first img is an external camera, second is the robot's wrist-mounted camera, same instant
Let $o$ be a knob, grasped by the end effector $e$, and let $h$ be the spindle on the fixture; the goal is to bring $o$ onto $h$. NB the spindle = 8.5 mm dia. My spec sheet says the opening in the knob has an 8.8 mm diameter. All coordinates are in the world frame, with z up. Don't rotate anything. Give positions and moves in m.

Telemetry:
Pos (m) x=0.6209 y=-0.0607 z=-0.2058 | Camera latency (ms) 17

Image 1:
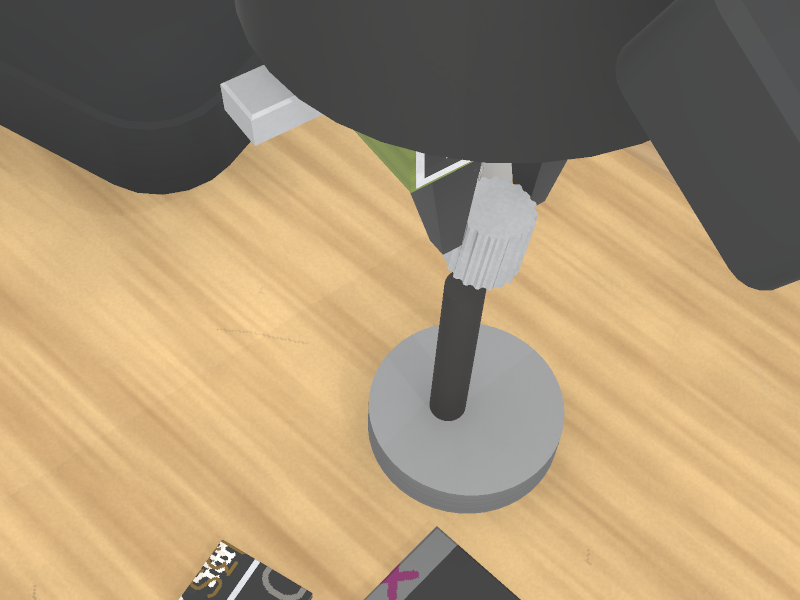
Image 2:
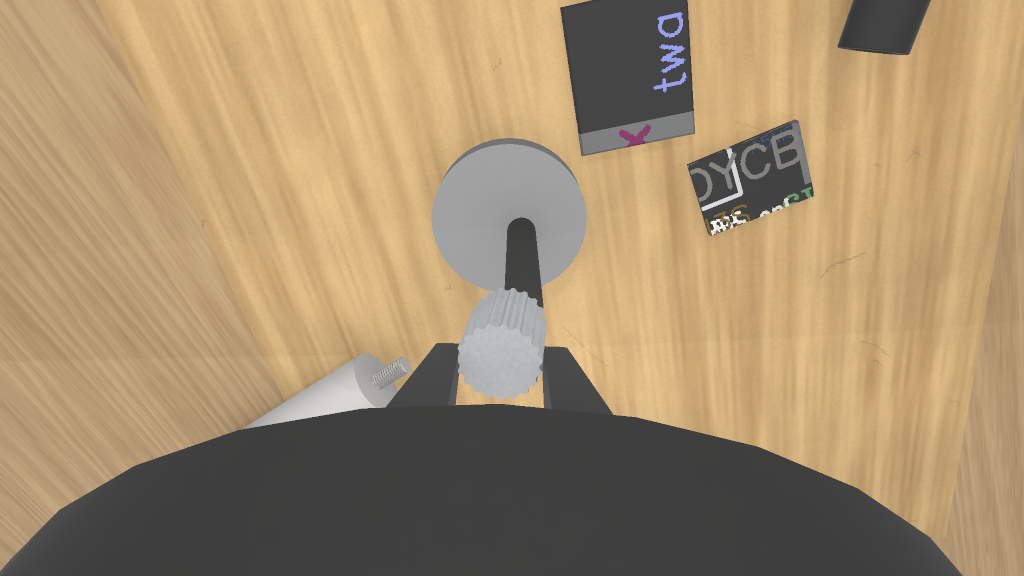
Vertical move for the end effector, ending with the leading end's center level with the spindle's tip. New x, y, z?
x=0.6209 y=-0.0607 z=-0.2132
